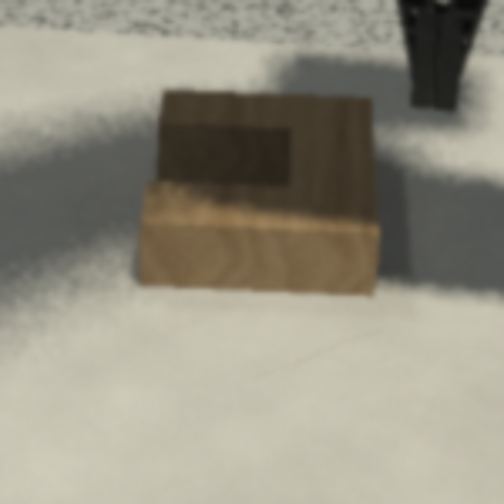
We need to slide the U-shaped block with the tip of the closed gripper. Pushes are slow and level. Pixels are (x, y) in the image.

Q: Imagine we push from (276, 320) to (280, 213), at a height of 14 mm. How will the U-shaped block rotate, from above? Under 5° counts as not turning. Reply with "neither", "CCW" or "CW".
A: neither
